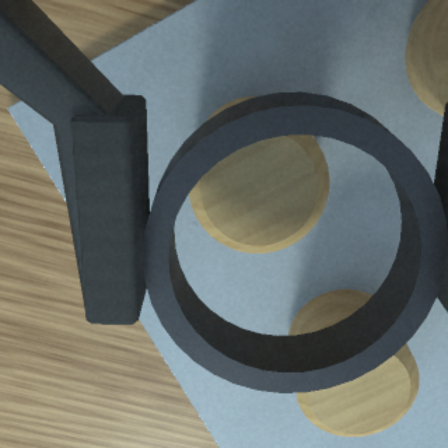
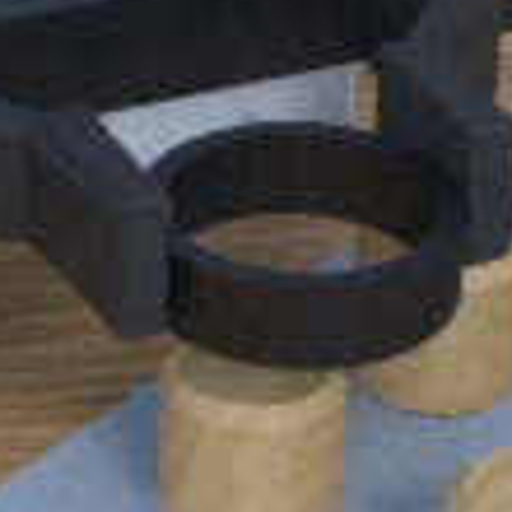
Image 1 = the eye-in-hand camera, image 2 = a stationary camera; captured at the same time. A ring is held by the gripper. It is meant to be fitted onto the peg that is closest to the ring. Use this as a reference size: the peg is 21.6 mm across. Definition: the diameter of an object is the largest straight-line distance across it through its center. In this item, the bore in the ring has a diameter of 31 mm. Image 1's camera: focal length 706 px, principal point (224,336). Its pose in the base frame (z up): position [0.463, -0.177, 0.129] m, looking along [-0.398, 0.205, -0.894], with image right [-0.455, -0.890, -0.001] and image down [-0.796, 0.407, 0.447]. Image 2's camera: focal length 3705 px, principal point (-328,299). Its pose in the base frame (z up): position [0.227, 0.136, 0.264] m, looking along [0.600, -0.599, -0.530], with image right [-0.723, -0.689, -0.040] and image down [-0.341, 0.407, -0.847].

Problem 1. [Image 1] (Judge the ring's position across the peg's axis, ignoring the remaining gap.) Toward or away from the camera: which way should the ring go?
Toward the camera
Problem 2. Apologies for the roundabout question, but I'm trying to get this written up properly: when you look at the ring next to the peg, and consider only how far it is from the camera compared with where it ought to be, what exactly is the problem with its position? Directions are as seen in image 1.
It's too far from the camera
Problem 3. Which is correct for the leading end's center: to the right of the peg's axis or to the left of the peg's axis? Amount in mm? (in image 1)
2.6 mm right
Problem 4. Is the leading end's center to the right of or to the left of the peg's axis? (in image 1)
right
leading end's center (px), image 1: (287,234)
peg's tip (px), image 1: (259,190)
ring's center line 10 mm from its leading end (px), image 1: (293,260)
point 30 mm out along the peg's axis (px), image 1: (271,260)
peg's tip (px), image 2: (254,364)
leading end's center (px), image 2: (296,283)
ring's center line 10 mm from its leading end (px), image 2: (301,208)
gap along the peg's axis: 12.1 mm
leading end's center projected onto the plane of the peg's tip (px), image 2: (291,371)
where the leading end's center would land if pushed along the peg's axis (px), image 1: (281,209)
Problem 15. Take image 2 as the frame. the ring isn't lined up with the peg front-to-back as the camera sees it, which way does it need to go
back, away from the camera
